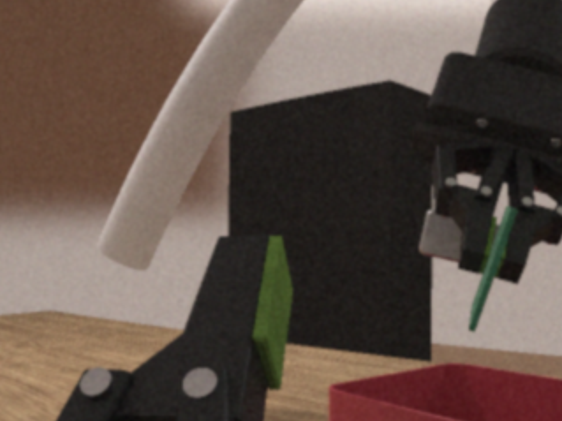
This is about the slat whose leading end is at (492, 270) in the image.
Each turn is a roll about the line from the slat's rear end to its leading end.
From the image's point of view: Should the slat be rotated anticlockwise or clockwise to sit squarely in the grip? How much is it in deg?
anticlockwise, 5°
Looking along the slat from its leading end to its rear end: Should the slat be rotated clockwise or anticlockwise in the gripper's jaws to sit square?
anticlockwise
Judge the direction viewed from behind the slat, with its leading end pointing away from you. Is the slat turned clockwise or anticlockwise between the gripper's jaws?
anticlockwise
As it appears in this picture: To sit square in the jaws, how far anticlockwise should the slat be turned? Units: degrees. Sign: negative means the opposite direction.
+5
